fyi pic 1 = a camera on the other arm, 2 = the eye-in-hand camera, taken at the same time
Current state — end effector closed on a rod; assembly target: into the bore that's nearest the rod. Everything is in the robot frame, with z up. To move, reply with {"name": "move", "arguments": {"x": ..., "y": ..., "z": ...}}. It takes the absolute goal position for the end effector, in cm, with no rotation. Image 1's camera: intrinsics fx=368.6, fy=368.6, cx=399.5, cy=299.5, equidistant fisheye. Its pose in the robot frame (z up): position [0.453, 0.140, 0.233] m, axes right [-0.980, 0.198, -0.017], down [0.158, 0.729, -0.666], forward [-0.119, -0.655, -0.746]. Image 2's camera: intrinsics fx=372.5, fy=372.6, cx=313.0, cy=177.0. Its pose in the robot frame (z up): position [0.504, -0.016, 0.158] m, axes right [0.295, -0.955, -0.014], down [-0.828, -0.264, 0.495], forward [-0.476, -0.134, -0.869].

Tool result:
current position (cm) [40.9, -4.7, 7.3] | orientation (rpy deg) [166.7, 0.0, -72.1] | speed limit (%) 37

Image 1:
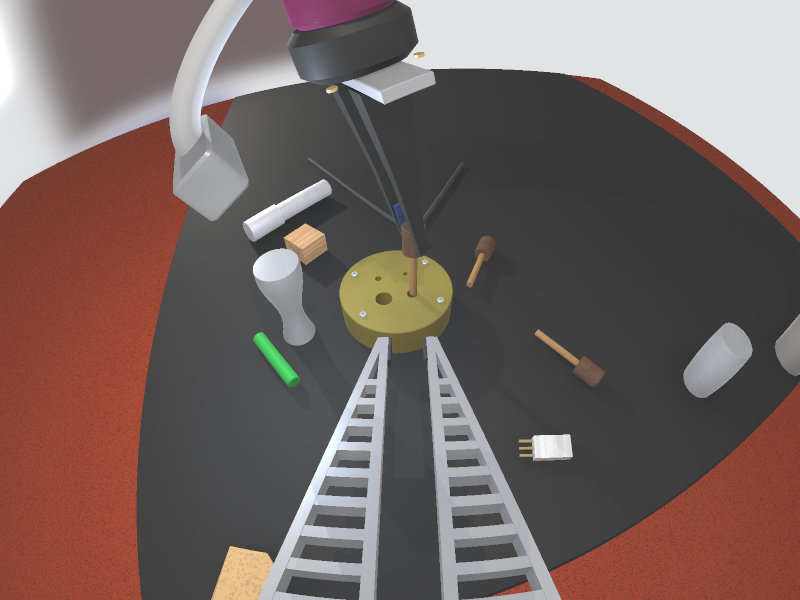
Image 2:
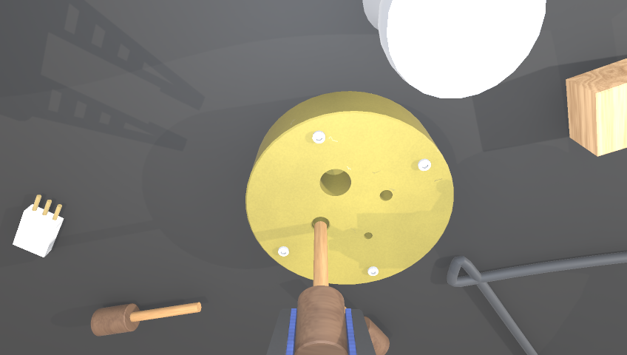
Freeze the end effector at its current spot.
{"name": "move", "arguments": {"x": 40.9, "y": -4.7, "z": 7.3}}
